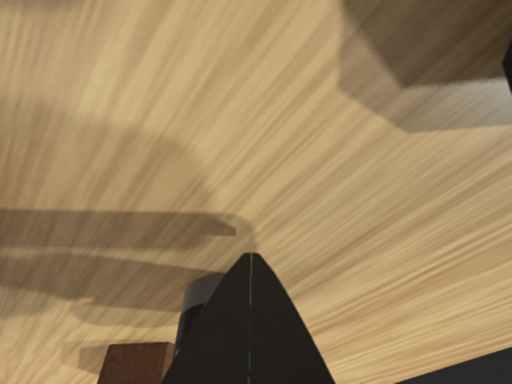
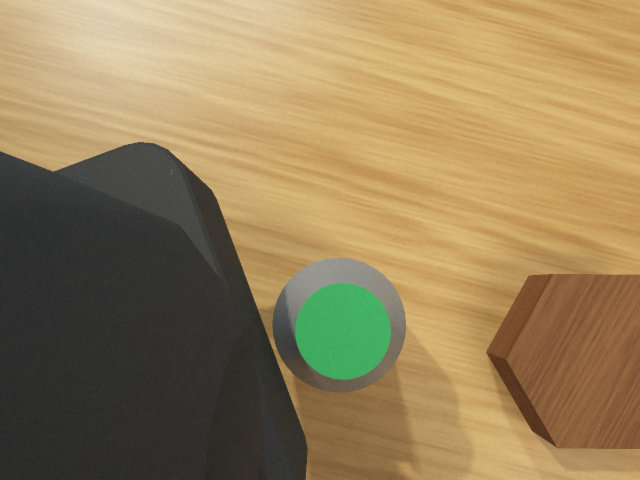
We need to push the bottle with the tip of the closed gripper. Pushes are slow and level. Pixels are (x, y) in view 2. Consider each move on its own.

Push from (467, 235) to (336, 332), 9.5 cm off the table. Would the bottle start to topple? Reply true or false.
true

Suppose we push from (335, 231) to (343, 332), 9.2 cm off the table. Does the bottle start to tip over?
Yes
